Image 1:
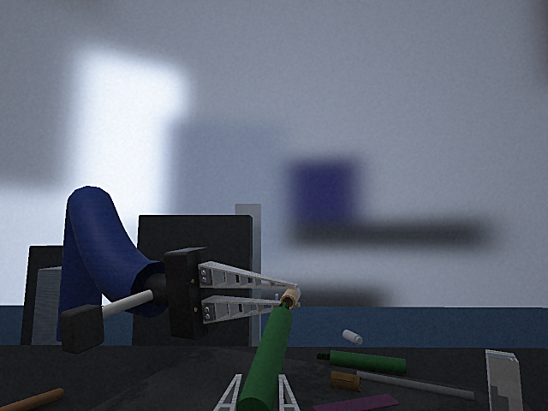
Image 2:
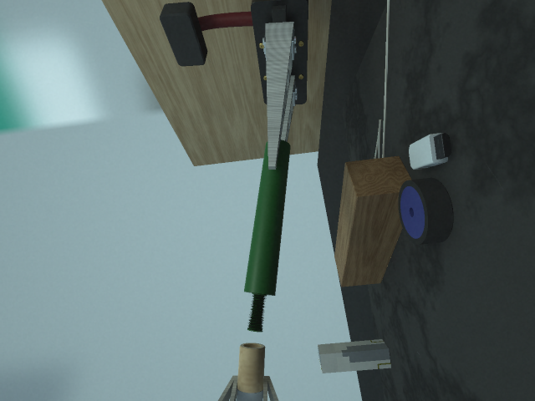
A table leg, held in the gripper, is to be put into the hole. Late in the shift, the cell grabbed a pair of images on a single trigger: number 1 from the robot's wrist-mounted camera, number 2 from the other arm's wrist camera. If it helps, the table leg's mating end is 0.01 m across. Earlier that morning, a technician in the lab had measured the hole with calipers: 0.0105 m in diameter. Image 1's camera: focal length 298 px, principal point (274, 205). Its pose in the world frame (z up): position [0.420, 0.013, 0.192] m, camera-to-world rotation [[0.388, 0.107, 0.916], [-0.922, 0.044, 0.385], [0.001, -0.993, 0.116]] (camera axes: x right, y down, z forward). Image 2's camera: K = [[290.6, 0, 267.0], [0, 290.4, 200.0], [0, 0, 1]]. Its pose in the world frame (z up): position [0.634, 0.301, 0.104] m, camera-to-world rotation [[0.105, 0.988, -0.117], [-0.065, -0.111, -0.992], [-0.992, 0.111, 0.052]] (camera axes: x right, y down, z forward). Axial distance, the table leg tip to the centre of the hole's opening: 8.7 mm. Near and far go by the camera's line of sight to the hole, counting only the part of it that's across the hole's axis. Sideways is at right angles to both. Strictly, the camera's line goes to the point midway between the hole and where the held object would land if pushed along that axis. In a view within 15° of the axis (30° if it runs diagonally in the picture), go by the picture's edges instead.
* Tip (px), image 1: (284, 307)
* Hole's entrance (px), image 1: (287, 302)
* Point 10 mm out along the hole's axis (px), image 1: (285, 306)
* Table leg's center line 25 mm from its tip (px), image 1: (280, 319)
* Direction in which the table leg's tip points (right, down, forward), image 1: [0.16, -0.10, 0.98]
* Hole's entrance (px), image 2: (252, 345)
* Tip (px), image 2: (254, 330)
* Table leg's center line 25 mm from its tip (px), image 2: (260, 288)
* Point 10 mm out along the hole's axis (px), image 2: (253, 327)
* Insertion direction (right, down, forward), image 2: [-0.04, 0.97, -0.25]
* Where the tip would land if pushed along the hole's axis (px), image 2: (254, 346)
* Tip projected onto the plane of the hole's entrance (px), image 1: (286, 303)
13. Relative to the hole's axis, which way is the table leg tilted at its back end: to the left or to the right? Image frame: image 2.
Right
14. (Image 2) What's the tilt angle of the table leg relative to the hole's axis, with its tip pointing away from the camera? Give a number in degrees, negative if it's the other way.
-5
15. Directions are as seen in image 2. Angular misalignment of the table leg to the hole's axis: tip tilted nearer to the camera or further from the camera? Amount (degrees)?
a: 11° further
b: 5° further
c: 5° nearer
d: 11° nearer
c
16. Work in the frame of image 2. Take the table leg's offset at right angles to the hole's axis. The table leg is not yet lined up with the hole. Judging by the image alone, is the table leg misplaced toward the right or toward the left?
Toward the right
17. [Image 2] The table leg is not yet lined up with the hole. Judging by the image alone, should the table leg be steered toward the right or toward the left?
Toward the left
